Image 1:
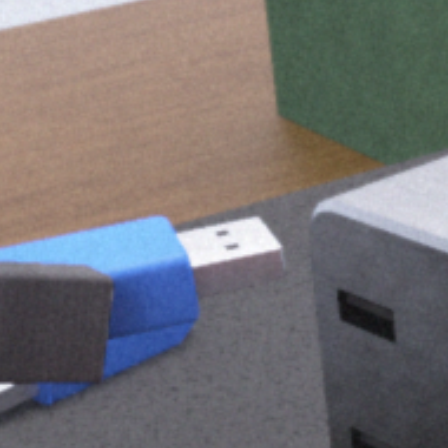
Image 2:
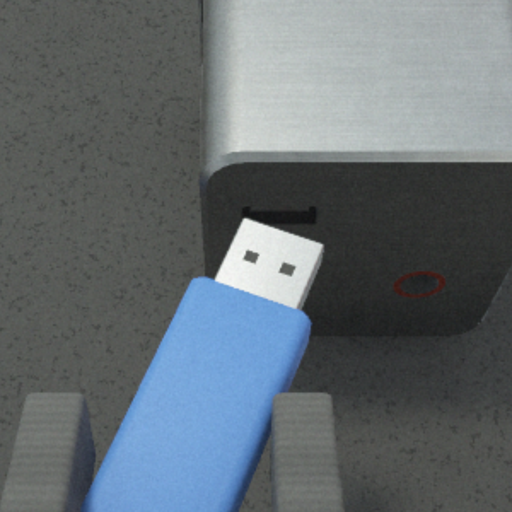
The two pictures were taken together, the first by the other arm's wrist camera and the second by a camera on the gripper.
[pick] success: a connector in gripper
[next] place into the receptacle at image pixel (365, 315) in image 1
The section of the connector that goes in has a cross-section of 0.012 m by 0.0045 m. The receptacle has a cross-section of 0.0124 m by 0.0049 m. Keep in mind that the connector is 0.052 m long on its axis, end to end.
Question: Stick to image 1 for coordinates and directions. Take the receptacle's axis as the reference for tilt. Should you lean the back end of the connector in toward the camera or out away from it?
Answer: toward

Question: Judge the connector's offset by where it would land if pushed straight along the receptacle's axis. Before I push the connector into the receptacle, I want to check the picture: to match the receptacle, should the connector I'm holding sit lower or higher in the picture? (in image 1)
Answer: lower

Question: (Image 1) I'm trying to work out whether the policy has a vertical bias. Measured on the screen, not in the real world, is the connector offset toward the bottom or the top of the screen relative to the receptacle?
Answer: Top

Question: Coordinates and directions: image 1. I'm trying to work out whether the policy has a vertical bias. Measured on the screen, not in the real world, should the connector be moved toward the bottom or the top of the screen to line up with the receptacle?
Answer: Bottom

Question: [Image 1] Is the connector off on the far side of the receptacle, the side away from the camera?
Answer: No

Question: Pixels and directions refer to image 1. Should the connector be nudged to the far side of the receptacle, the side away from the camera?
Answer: Yes

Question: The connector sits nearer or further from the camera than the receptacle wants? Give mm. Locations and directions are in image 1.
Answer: Nearer, 5.9 mm.

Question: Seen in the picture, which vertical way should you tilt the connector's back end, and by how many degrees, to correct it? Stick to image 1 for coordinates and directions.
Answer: Down, 9°
